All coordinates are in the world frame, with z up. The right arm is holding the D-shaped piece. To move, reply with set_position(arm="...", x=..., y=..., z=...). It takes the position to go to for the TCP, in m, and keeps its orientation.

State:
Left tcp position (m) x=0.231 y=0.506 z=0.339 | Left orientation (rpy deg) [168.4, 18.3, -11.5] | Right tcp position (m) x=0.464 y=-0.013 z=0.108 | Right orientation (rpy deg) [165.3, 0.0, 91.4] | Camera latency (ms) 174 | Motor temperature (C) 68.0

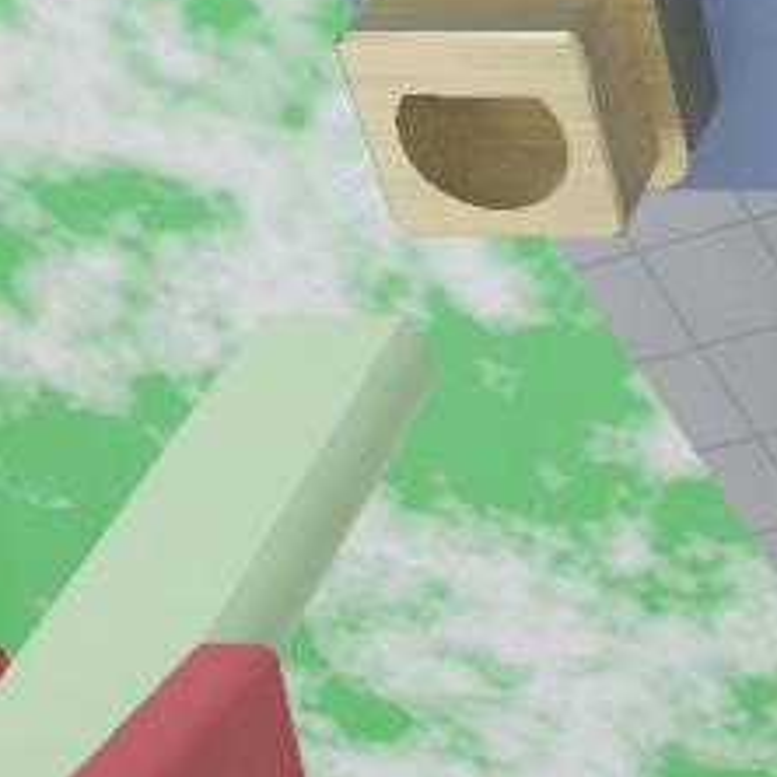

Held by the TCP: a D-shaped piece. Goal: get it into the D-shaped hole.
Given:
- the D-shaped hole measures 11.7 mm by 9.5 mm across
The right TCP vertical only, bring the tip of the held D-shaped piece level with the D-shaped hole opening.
set_position(arm="right", x=0.464, y=-0.013, z=0.085)
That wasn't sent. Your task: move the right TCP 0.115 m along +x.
set_position(arm="right", x=0.579, y=-0.013, z=0.108)
